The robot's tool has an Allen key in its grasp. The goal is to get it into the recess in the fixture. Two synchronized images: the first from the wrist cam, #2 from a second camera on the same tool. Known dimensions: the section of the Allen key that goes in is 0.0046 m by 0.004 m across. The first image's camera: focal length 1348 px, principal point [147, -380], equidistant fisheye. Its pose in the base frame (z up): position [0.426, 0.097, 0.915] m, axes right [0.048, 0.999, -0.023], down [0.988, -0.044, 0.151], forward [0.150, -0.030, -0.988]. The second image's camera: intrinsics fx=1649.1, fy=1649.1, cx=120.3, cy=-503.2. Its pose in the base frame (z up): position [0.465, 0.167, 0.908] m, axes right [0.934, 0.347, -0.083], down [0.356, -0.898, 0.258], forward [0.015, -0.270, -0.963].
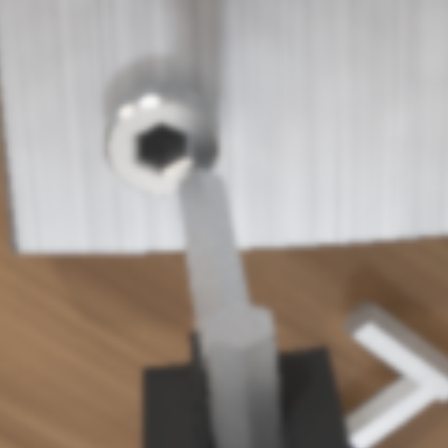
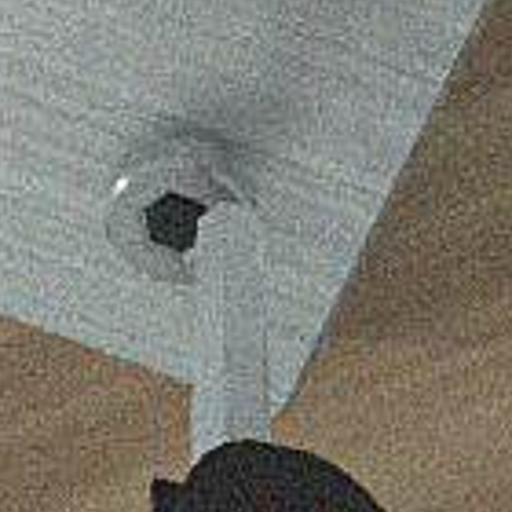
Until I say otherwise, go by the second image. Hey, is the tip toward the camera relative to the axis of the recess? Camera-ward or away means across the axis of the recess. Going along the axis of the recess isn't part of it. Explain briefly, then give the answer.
The second image: tip at [230, 229], recess at [177, 227]
The first image: tip at [201, 188], recess at [162, 149]
Let g be the gap along the axis, d the offset away from the second image's camera, and s the offset to the right in the second image
s ≈ 3.5 mm
In the second image it looks -0.2 mm out along the axis: 0.63 g + 0.78 d - 0.02 s = -0.2
In the first image it looks 3.4 mm across the axis (right is positive): -0.92 d + 0.38 s = 3.4
Solving: g = 2.6 mm, d = -2.2 mm
Final answer: yes

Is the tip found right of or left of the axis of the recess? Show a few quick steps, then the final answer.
Tip at [230, 229], recess at [177, 227]
Gap along the axis ≈ 2.5 mm
Pushed straight in, it lands at [231, 203]
Its miss has a component of 52.3 px right
Scale that way ≈ 14.88 px/mm
Offset = 52.3 / 14.88 = 3.5 mm
Final answer: right

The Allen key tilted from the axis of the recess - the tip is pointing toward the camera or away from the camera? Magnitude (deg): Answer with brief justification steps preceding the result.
If it were straight, the Allen key would be seen about 39° from end-on
It's seen about 35° from end-on
Its rear end leans 39 - 35 = 4° toward the camera, so its tip points away from the camera
Final answer: away, 4°
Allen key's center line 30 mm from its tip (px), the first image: [240, 417]
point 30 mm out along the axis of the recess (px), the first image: [156, 370]
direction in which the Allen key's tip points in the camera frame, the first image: [-0.05, -0.14, 0.99]
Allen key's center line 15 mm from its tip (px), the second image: [231, 393]
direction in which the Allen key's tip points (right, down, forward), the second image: [0.06, -0.19, 0.98]
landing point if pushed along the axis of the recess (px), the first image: [200, 173]

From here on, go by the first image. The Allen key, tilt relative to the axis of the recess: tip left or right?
left

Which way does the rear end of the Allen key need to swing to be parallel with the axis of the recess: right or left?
left
